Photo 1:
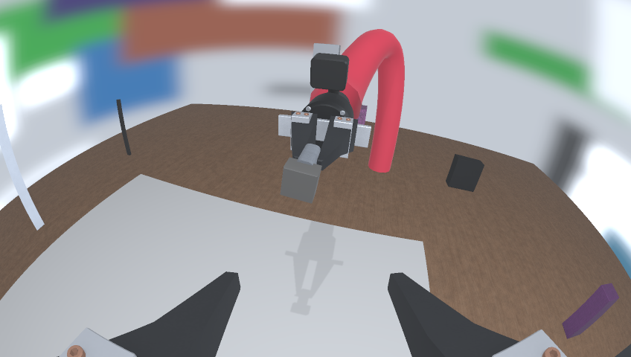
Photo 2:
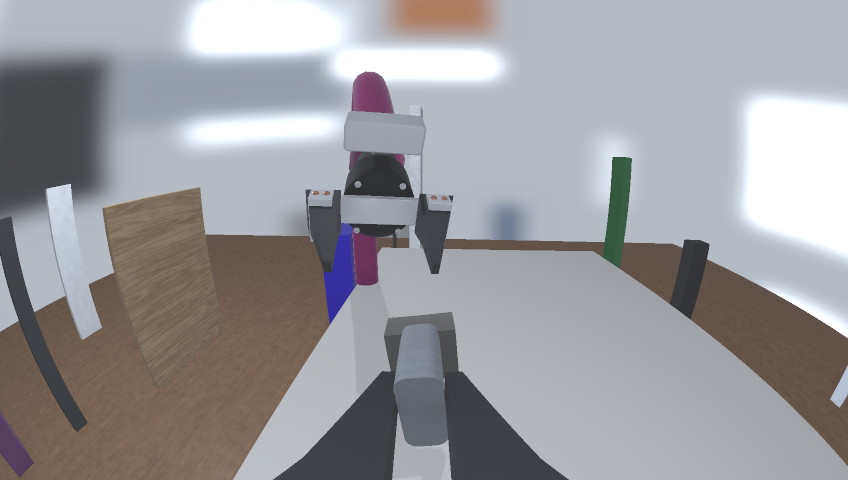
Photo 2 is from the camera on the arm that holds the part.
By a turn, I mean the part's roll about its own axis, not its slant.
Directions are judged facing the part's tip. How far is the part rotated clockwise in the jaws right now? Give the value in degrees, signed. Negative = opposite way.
7

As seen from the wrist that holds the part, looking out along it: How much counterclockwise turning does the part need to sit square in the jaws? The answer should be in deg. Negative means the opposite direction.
-7

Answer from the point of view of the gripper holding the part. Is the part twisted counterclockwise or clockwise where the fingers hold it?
counterclockwise
